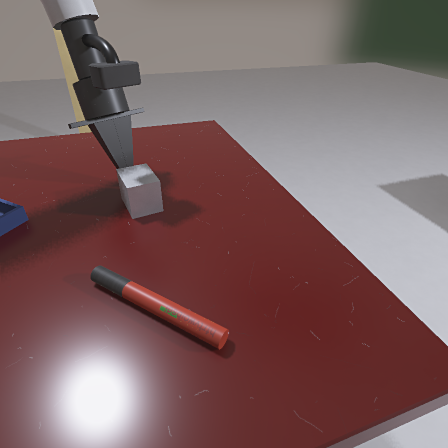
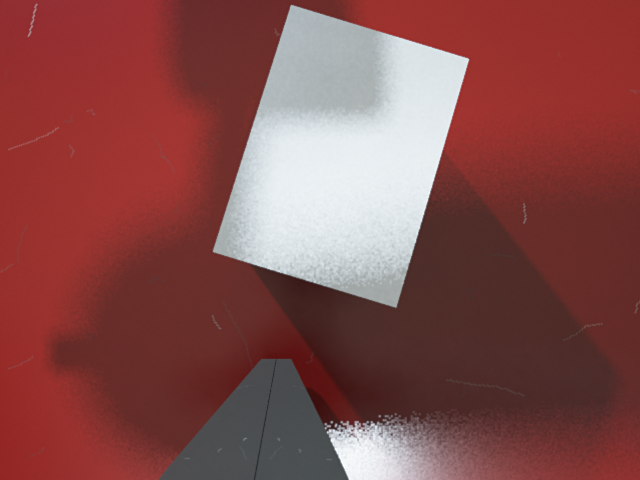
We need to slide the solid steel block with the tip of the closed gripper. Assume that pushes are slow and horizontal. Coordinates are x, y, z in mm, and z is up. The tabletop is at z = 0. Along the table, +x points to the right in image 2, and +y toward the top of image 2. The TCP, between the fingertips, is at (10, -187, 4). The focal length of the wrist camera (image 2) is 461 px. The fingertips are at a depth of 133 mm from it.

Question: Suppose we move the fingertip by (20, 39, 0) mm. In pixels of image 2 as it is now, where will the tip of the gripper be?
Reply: (345, 232)

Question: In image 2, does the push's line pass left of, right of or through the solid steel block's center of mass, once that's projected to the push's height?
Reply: Right of it

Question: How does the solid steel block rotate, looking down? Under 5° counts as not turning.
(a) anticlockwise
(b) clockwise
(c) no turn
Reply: a
